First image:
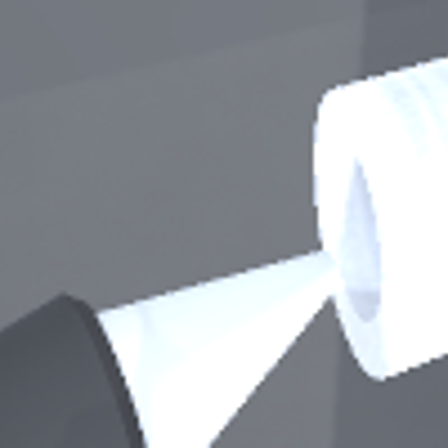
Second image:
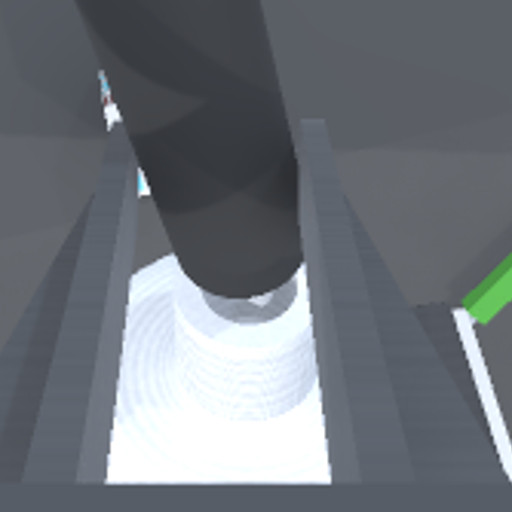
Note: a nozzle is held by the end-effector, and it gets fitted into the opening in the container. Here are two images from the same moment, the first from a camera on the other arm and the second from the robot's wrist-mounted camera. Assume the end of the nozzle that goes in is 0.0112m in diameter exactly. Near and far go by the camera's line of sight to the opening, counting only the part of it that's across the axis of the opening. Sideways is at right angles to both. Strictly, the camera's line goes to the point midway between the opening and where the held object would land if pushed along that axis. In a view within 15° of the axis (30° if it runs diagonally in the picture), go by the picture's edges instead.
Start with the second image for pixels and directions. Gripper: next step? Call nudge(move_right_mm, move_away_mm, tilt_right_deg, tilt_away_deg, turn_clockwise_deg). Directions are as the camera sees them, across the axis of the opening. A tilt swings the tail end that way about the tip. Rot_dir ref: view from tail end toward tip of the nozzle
nudge(-1.5, 4.0, 8, 11, 0)
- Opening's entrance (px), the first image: (353, 227)
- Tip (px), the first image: (332, 266)
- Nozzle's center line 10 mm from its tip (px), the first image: (196, 359)
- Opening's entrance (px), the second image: (249, 284)
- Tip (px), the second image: (261, 297)
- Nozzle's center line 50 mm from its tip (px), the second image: (191, 70)
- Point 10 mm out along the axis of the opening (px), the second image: (250, 233)
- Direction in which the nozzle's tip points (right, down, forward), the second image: [0.15, 0.53, 0.84]
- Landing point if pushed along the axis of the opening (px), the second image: (261, 312)
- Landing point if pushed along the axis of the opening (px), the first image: (373, 252)
